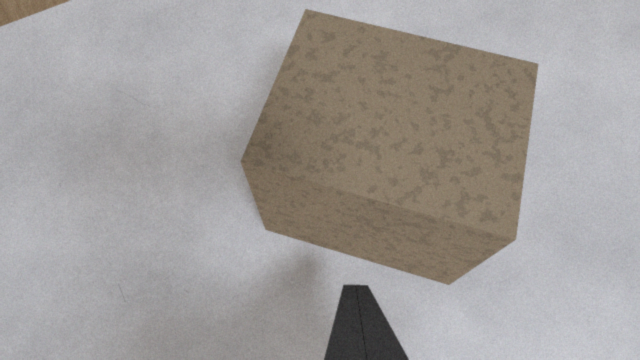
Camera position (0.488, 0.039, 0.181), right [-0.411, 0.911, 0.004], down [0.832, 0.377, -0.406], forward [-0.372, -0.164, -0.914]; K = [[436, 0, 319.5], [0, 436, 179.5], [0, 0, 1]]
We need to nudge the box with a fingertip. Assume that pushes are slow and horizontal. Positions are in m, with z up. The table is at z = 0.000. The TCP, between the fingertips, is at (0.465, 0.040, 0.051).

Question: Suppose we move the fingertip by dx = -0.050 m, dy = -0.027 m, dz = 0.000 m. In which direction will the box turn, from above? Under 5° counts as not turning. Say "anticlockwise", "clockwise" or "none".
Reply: clockwise

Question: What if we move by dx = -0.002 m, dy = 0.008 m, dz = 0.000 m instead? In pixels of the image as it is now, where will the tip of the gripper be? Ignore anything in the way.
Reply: (384, 301)
